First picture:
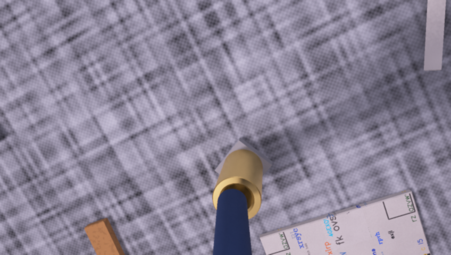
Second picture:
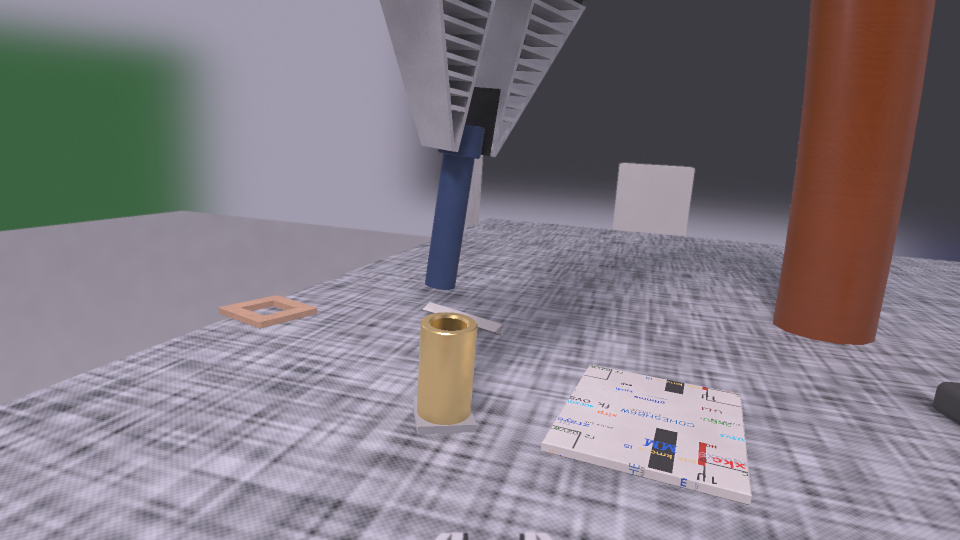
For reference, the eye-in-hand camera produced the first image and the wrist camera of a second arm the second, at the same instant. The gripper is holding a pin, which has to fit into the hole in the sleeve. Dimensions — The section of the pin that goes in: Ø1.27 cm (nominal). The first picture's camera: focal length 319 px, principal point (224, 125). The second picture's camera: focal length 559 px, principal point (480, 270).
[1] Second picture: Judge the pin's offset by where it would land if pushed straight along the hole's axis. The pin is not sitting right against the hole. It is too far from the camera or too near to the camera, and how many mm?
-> Too far from the camera, by 4.1 mm.
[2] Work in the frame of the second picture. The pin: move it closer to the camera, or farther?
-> Closer
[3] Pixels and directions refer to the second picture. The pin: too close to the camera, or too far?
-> Too far
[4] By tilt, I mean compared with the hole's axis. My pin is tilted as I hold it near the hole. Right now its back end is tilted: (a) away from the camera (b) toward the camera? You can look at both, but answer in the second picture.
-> a
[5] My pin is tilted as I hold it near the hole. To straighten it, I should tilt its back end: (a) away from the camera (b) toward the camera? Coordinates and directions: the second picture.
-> b
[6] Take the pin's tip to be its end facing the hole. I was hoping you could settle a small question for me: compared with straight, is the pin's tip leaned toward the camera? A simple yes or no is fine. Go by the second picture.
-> Yes
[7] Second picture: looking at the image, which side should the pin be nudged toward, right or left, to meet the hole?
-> right
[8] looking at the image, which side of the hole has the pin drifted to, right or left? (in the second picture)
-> left
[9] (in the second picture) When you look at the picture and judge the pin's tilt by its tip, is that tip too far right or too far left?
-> The tip is too far left.
